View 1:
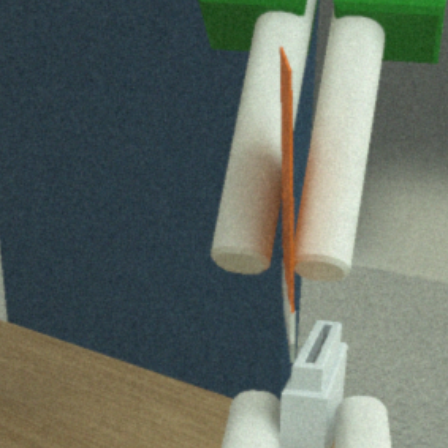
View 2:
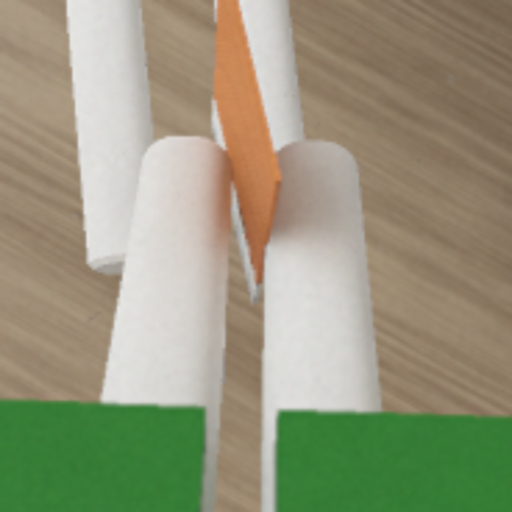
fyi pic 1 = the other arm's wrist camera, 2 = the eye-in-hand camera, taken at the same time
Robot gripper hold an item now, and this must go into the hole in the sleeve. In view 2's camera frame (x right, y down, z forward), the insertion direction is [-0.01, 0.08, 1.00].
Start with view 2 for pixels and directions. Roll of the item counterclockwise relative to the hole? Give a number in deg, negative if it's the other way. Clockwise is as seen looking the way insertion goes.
+14

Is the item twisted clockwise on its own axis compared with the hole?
No

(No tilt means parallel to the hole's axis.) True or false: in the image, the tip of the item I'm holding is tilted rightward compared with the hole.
False

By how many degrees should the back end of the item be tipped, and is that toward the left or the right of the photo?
2°, toward the left.

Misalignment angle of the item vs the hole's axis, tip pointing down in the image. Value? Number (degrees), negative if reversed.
+9

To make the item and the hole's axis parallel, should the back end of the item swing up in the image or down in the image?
Down

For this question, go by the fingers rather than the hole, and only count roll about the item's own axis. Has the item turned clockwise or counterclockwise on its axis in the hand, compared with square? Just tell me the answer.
Counterclockwise

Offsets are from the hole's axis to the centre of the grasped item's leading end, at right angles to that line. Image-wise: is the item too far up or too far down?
Too far up

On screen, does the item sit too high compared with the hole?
Yes
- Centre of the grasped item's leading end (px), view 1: (288, 332)
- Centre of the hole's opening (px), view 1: (319, 341)
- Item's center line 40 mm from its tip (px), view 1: (286, 113)
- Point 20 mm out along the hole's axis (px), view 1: (326, 242)
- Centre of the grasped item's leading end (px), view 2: (234, 213)
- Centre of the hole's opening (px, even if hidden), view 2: (192, 255)
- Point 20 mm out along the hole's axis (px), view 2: (185, 235)
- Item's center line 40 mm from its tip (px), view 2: (246, 92)
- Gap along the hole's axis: 3.0 mm
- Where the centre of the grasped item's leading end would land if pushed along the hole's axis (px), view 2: (235, 216)
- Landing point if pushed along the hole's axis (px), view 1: (288, 346)
